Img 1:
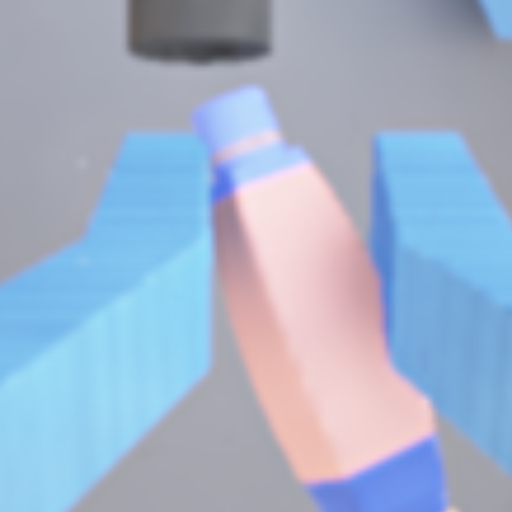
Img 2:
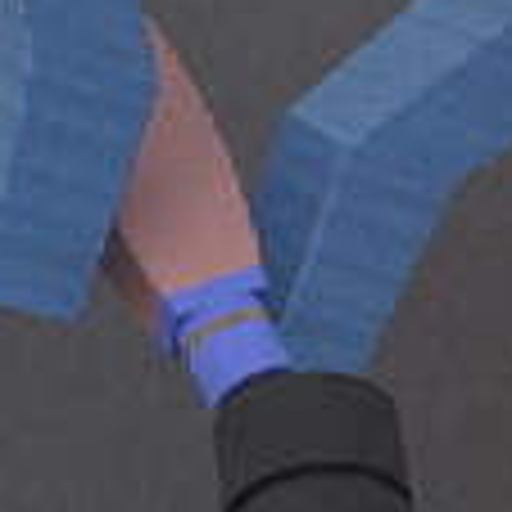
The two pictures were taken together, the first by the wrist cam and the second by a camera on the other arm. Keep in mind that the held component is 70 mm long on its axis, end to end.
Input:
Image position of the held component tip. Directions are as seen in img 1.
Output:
(225, 102)

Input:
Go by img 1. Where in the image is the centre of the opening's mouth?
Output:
(199, 51)

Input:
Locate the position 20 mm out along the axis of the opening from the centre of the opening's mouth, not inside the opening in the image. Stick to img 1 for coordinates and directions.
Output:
(198, 307)

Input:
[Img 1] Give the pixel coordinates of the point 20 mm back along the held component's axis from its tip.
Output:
(320, 338)

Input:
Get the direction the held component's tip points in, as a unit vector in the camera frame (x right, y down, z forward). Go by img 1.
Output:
[-0.37, -0.91, 0.20]

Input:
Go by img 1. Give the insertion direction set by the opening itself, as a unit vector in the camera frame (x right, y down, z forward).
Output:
[0.00, -0.97, 0.23]

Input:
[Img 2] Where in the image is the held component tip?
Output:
(255, 392)

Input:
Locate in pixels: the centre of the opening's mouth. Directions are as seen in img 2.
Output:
(306, 426)

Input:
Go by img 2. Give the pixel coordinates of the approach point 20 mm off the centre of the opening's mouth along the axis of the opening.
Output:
(275, 194)

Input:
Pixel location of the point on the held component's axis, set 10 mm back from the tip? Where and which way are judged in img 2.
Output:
(192, 270)

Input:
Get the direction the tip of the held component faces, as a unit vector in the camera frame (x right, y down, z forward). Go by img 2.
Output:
[0.43, 0.77, -0.46]

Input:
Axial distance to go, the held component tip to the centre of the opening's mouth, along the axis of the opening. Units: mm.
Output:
3.8 mm

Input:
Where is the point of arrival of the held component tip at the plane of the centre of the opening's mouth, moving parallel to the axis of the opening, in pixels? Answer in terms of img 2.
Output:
(260, 440)

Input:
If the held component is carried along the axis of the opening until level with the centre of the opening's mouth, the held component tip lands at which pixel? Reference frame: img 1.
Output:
(225, 56)

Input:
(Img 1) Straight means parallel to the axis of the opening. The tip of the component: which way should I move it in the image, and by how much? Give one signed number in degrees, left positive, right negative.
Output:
-22°

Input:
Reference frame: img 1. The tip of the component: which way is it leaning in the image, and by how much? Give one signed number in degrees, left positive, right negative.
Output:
22°

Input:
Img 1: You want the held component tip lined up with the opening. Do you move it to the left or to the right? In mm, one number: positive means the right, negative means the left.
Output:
-2.0

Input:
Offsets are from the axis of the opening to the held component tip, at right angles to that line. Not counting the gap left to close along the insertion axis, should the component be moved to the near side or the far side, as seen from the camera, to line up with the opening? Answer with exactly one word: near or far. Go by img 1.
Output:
near
